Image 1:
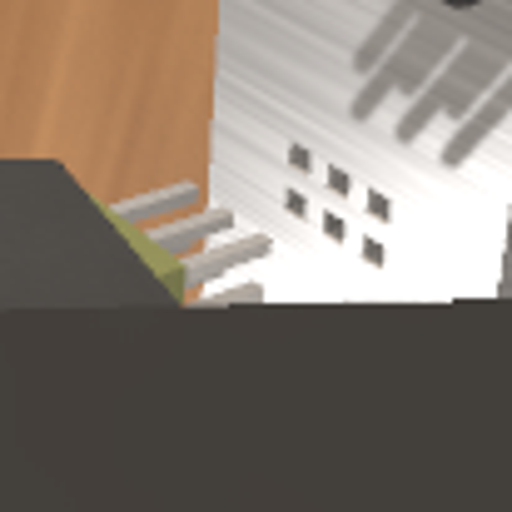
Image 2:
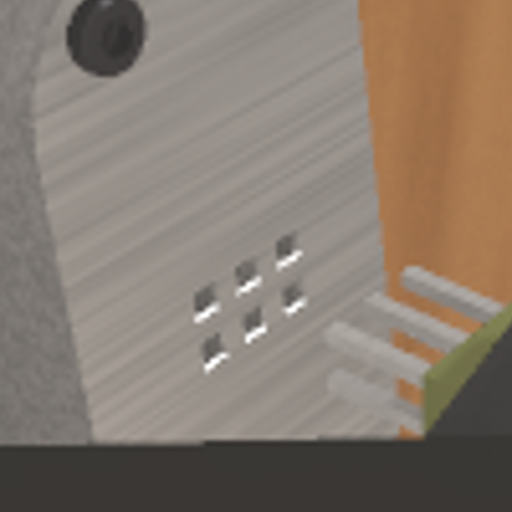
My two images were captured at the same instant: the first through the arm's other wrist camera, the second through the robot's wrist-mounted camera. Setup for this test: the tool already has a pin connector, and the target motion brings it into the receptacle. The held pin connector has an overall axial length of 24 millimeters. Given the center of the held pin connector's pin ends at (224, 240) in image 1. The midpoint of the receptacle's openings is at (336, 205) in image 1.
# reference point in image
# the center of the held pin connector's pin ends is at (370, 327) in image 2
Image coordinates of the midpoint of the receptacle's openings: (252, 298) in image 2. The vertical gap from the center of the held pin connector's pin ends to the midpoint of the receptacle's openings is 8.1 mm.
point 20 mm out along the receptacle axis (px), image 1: (93, 322)
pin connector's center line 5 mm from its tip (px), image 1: (162, 262)
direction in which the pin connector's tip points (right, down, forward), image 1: [0.82, -0.26, 0.52]
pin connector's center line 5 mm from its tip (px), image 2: (438, 358)
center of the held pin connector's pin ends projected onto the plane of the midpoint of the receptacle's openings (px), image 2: (269, 285)
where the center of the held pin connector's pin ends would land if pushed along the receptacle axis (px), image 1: (318, 196)

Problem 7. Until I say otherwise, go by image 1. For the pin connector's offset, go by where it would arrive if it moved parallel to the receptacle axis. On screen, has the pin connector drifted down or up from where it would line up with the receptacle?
Up

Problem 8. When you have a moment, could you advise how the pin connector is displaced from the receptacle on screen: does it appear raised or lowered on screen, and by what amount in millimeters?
Raised, 1.0 mm

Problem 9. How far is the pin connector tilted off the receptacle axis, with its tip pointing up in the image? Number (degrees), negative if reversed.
-5

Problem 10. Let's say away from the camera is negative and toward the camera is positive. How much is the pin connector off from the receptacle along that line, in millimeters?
-1.2 mm

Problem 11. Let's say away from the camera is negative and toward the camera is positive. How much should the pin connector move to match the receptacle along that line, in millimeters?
+1.2 mm

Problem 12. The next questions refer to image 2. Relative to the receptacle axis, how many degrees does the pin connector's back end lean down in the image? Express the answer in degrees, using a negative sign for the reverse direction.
2

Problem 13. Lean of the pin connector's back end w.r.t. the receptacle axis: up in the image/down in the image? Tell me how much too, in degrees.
2° down
